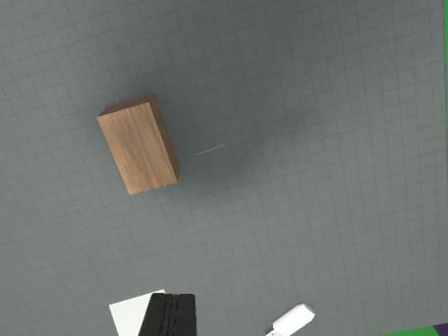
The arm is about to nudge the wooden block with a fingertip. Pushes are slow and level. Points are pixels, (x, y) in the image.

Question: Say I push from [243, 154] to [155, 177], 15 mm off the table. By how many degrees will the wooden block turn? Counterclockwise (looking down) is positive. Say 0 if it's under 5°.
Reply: -33
